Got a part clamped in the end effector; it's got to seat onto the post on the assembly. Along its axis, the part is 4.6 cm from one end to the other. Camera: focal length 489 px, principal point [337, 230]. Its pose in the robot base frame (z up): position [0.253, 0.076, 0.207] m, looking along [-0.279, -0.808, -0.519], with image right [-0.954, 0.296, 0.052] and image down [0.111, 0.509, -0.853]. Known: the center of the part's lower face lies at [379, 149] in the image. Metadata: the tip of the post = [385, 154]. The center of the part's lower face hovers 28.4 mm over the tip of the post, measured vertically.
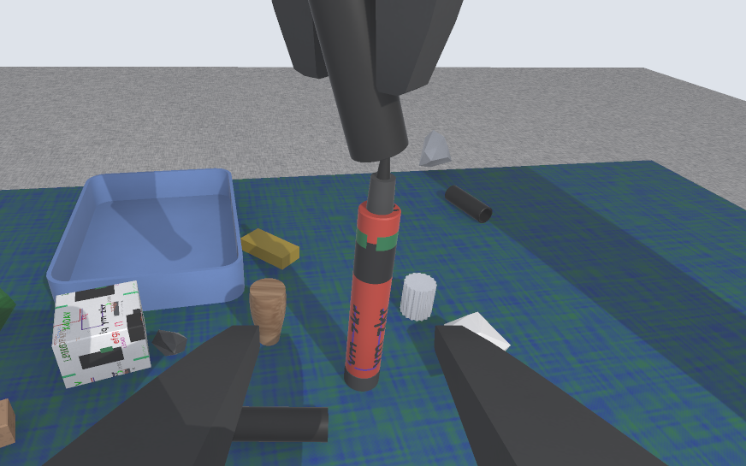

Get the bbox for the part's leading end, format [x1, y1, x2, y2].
[350, 137, 408, 163]

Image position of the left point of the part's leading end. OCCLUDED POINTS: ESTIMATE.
[350, 155]

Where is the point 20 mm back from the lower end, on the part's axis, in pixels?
[361, 73]

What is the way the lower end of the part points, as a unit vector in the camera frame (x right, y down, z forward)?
[0.26, 0.84, 0.48]

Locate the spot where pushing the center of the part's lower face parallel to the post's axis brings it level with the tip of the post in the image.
[370, 241]

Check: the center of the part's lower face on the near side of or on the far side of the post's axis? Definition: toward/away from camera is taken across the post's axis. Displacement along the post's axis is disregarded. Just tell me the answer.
Near side

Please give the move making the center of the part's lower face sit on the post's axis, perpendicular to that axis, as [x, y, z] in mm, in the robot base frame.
[-29.5, -60.7, 0.0]

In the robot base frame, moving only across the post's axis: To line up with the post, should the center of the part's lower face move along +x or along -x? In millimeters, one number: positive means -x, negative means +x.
30

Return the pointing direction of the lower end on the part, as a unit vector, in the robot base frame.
[-0.29, 0.12, -0.95]

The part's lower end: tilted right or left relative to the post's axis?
Right

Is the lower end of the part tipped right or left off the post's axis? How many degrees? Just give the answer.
Right, 18 degrees
